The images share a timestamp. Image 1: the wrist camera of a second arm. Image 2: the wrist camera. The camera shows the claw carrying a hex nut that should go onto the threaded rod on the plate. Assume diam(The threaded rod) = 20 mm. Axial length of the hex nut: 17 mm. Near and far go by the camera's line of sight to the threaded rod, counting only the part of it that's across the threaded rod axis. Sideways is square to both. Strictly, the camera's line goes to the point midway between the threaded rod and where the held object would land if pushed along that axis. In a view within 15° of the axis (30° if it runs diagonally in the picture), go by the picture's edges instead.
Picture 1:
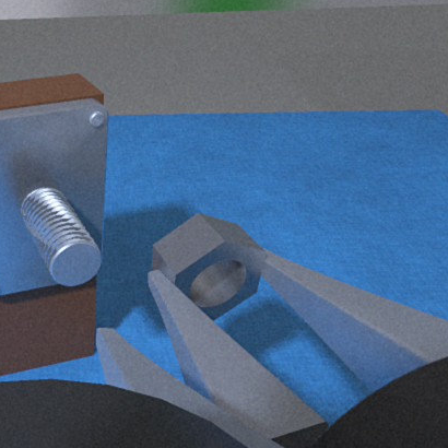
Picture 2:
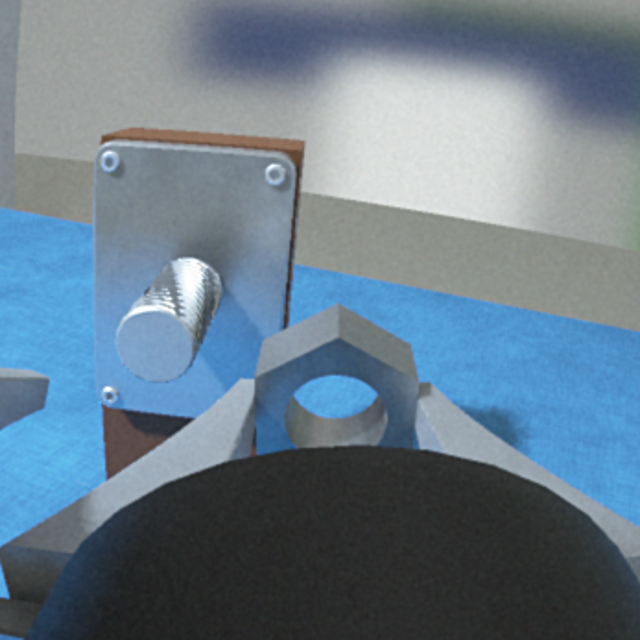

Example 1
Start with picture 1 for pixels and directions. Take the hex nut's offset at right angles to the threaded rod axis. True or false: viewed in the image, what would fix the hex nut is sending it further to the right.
False
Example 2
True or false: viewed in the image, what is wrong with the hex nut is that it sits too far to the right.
True
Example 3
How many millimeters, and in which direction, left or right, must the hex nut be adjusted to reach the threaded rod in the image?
35.0 mm, left
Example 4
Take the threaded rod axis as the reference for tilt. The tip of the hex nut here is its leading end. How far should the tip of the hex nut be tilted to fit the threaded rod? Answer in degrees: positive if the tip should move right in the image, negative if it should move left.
-2°
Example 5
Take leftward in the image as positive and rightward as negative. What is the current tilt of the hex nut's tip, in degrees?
-2°
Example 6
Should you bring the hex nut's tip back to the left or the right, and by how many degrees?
The left, 2°
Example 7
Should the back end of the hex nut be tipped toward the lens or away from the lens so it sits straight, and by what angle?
Toward the lens, 3°
